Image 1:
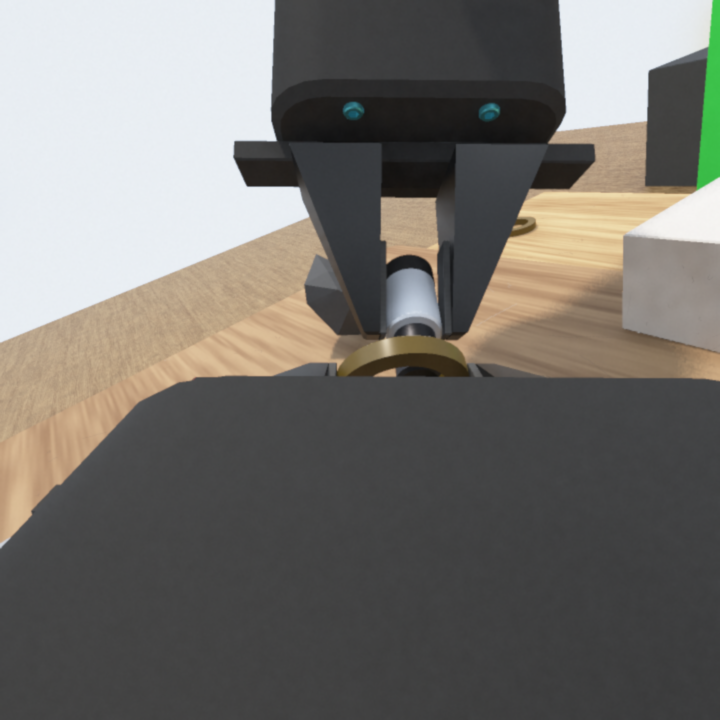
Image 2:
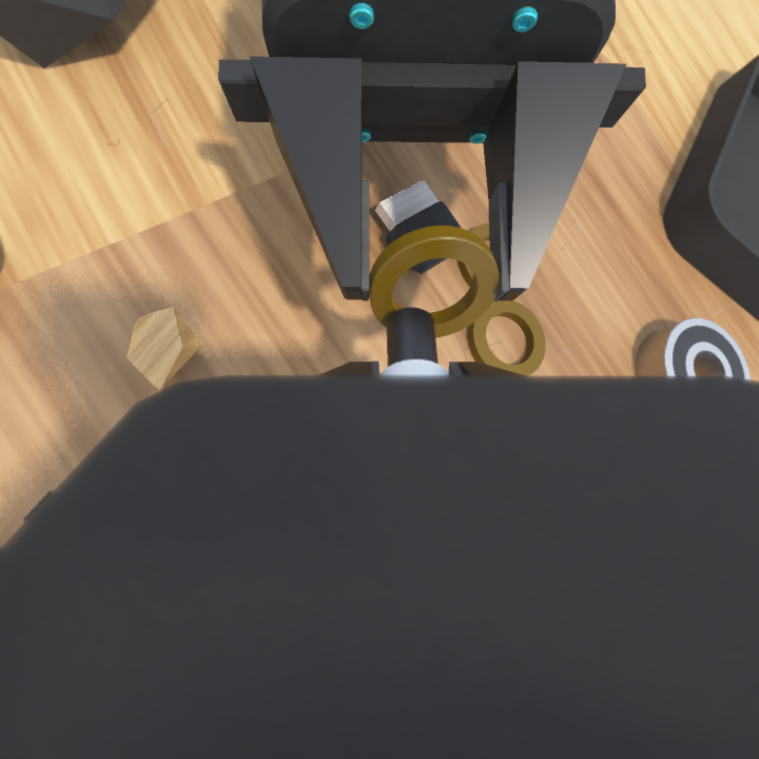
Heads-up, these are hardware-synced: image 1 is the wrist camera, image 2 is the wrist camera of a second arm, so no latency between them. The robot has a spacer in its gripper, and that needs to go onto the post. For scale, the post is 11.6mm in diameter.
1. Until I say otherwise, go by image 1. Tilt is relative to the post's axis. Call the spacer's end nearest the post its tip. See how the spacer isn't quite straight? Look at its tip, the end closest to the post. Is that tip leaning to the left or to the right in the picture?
Left

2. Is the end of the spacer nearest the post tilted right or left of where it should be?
left

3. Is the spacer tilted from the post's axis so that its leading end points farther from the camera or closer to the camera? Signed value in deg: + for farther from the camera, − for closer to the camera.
-9

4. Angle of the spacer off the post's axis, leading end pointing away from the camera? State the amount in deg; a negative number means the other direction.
-9

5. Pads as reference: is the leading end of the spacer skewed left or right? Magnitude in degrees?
Can't tell exactly from this view: probably between 20° left and 51° right. A closer look or another angle would help.

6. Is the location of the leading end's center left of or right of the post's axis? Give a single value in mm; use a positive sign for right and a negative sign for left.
-4

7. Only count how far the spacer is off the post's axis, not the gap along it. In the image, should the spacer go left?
No

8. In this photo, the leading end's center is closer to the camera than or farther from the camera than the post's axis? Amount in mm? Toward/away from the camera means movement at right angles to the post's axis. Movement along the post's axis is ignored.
Closer, 7 mm
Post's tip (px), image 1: [419, 381]
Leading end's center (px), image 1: [400, 373]
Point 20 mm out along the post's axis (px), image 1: [427, 452]
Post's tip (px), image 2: [409, 320]
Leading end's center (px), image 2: [434, 294]
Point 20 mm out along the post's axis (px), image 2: [406, 260]
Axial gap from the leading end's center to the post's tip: 3 mm
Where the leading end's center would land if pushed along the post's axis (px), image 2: [435, 302]
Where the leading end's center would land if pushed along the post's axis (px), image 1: [399, 364]

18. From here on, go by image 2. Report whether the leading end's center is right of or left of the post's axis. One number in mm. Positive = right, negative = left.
6

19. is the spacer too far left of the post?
no
